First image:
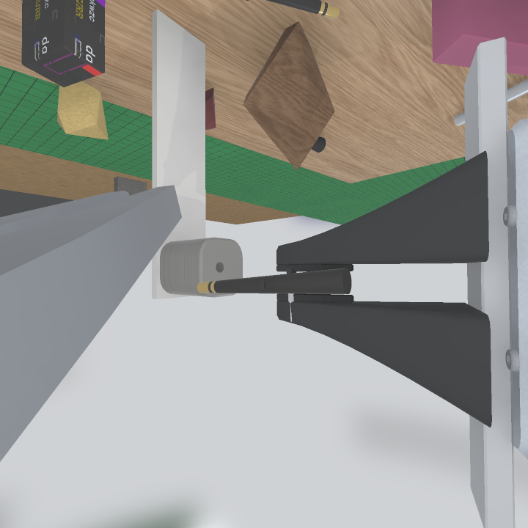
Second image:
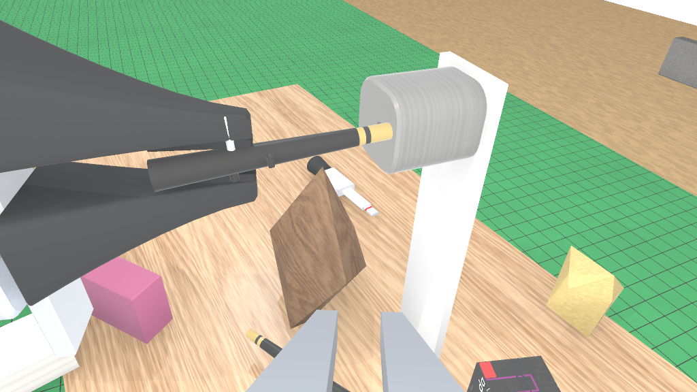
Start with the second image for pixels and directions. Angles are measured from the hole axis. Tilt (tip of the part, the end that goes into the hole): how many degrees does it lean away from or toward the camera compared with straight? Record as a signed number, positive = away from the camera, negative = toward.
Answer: -5°
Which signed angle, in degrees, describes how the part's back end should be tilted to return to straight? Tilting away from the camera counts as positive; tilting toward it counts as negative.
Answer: -5°
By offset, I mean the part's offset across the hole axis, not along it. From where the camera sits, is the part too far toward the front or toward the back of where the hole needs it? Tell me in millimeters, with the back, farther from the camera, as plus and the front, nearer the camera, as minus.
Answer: -18.5 mm
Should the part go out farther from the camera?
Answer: Yes
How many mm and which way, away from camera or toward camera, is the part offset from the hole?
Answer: 18.5 mm toward the camera.
